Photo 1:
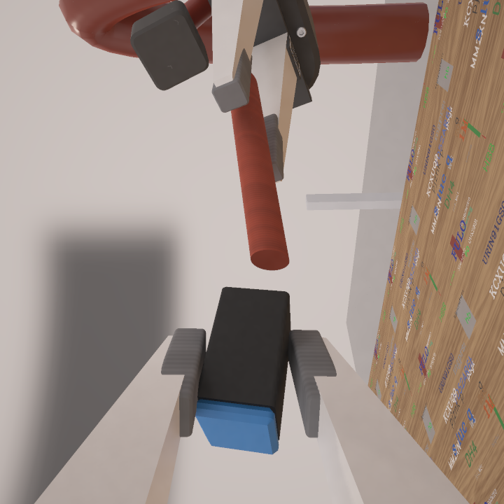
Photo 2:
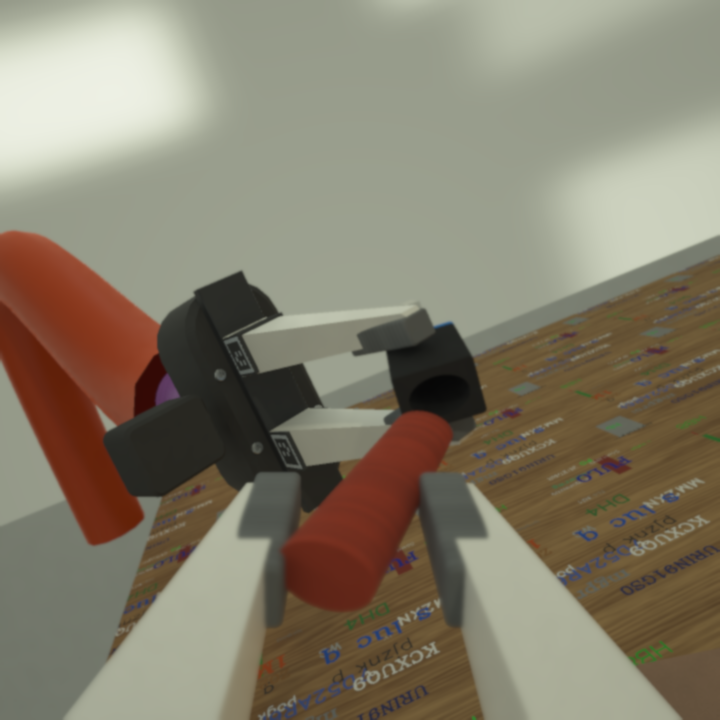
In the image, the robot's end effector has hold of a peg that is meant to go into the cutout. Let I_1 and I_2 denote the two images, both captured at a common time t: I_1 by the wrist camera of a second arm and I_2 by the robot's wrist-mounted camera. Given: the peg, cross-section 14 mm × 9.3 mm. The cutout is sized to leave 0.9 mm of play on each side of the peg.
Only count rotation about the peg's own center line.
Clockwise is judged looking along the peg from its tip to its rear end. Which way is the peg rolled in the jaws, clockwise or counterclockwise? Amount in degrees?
7.9° counterclockwise
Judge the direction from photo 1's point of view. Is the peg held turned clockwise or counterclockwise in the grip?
Counterclockwise
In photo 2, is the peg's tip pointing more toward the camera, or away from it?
Away
